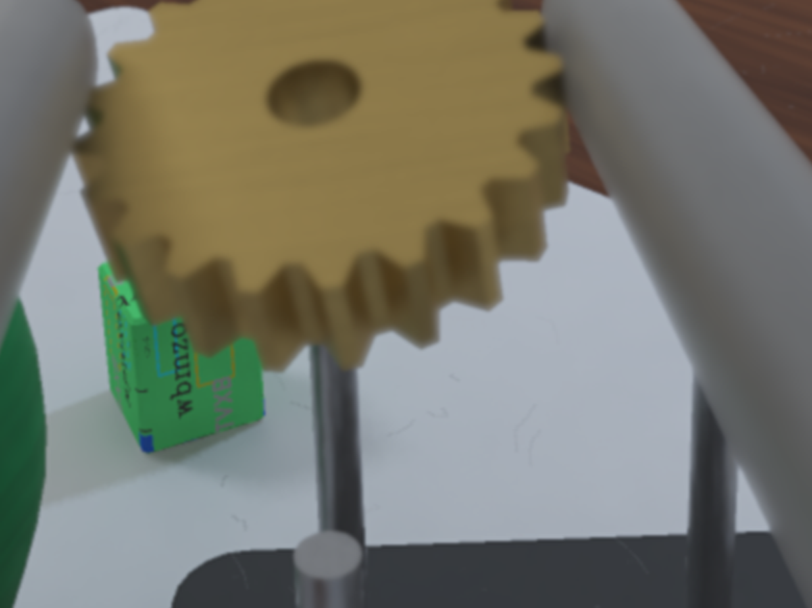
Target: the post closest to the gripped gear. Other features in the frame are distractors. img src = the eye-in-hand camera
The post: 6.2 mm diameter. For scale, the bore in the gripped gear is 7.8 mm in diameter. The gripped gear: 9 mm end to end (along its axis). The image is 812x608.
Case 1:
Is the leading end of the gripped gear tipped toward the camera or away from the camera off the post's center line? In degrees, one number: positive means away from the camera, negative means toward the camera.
20
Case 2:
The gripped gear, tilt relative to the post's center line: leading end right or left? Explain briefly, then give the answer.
Leading end at (332, 172)
10 mm back along its center line: (311, 84)
If it were straight, that would be at (326, 59)
The difference has a component of 16.3 px left
At about 12.46 px/mm, that's 16.3 / 12.46 = 1.3 mm
Its tail end leans asin(1.3 / 10) = 7° that way, so its leading end points right
Final answer: Right
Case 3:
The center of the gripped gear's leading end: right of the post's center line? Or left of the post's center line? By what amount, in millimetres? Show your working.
Leading end at (332, 172), post at (327, 554)
Gap along the axis ≈ 38.2 mm
Pushed straight on, it lands at (350, 555)
Its miss has a component of 22.8 px right
Scale that way ≈ 10.97 px/mm
Offset = 22.8 / 10.97 = 2.1 mm
Final answer: 2.1 mm right
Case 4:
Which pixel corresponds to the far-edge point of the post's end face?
(326, 531)
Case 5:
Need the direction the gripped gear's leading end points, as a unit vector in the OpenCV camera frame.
[0.16, 0.79, 0.60]
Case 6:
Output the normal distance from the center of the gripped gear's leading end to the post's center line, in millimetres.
2.1
